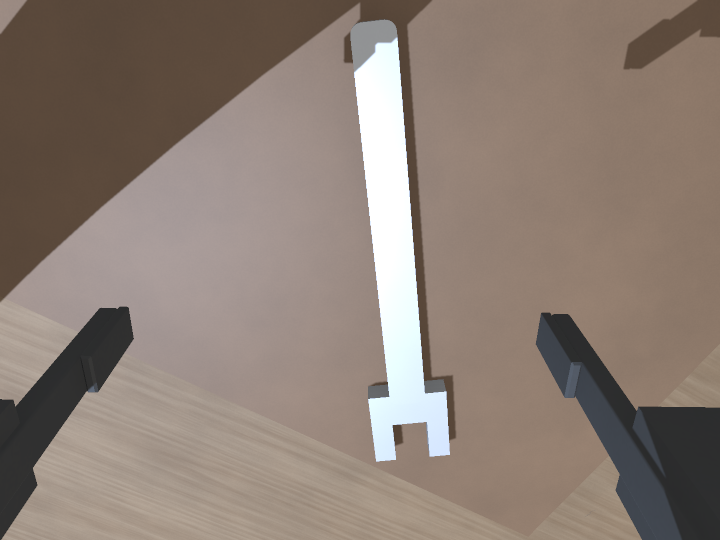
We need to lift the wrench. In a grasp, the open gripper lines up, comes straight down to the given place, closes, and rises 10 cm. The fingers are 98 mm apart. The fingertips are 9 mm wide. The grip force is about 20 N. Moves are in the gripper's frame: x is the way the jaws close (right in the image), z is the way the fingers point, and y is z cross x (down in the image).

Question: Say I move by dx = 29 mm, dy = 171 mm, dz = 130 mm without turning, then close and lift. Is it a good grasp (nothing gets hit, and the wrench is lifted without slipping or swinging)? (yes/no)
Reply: no
